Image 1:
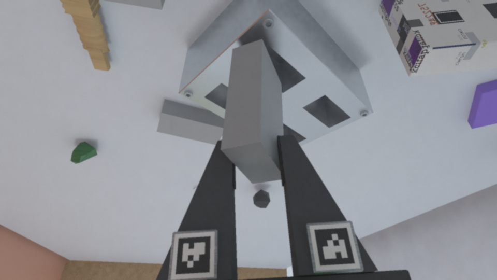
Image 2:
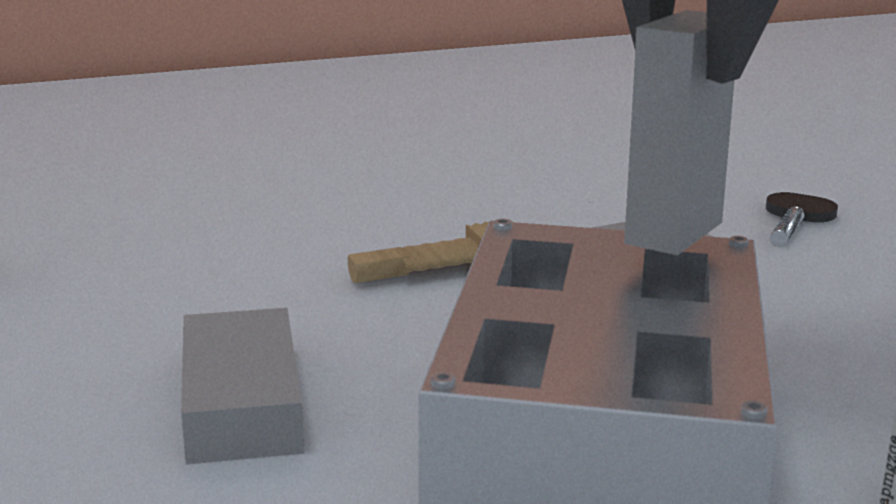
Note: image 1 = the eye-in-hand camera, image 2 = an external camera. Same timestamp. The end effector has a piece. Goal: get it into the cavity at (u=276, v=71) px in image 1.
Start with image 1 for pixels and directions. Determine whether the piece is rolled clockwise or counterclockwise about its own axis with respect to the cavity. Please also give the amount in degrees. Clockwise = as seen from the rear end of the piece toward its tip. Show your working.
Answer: Across its tip, its midline runs from (245, 71) to (272, 63)
Matched to the cavity, that would run from (248, 75) to (269, 59)
So it's rolled about 23° clockwise
So: Clockwise, 23 deg
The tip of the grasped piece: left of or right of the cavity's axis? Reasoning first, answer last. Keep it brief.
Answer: Tip at (258, 67), cavity at (276, 71)
Gap along the axis ≈ 7.8 mm
Pushed straight in, it lands at (258, 59)
Its miss has a component of 17.1 px left
Scale that way ≈ 1.54 px/mm
Offset = 17.1 / 1.54 = 11.1 mm
So: Left
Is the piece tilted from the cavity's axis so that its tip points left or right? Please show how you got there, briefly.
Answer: Tip at (258, 67)
50 mm back along its center line: (256, 133)
If it were straight, that would be at (259, 134)
The difference has a component of 2.9 px left
At about 1.95 px/mm, that's 2.9 / 1.95 = 1.5 mm
Its rear end leans asin(1.5 / 50) = 2° that way, so its tip points right
So: Right
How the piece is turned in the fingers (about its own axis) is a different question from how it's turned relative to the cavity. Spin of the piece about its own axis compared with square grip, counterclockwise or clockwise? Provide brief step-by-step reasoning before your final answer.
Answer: Across its tip, its midline runs from (245, 71) to (272, 63)
Square in the fingers, that would run from (243, 67) to (273, 67)
So it's rolled about 19° counterclockwise
So: Counterclockwise
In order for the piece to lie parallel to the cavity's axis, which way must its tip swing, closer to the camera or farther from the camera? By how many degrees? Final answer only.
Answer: Closer, 1 deg
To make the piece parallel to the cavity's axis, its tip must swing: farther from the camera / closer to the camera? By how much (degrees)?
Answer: Closer, 1 deg
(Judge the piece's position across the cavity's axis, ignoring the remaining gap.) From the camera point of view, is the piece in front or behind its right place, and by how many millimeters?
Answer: In front, 11.1 mm
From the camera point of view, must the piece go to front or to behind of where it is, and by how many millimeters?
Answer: To behind, 11.1 mm
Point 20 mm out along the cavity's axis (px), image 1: (277, 93)
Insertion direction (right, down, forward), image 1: [0.00, -0.83, 0.55]
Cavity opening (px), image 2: (675, 274)
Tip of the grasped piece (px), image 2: (674, 233)
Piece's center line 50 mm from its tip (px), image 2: (685, 81)
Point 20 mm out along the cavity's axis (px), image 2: (680, 215)
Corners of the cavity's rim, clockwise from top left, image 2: (644, 248), (708, 253), (709, 302), (640, 297)
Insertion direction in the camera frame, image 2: [-0.01, 0.92, 0.39]
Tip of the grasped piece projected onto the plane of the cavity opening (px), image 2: (672, 255)
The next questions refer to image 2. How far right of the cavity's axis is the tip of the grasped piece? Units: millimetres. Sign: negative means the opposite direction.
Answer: -1.5
